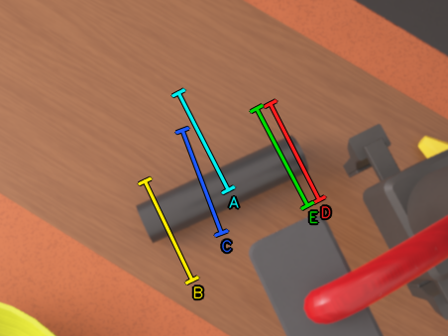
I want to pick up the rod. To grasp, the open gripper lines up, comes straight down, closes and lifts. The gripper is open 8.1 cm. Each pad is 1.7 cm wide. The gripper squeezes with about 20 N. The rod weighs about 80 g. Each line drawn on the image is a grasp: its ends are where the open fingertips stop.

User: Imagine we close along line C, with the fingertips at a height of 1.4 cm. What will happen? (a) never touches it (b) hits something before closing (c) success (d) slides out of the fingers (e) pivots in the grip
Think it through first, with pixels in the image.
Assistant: Open fingertips: (182, 130) and (221, 233)
Way in: clear.
The fingers overlap it by 1.6 cm from their tips.
Width at the pads: 2.9 cm
Once gripped, the pads press on it head-on.
Weight: about 80 g
Center of mass: (222, 188), 1.2 cm horizontally from the middle of where it's gripped
The pads can hold that.
Answer: c
